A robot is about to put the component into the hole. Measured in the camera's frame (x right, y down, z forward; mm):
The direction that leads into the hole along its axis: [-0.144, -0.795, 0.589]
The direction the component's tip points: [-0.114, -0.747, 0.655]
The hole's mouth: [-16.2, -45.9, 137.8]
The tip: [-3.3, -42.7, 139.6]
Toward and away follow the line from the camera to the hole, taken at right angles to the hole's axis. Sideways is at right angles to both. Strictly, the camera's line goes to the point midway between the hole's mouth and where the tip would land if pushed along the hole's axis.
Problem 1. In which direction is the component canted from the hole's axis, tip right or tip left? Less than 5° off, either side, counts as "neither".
neither

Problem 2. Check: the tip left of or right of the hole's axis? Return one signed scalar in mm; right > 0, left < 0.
12.1

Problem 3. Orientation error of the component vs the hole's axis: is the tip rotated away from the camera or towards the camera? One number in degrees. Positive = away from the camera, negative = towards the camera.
5

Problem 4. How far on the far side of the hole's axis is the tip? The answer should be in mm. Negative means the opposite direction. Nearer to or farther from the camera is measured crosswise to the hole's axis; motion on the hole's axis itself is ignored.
4.4
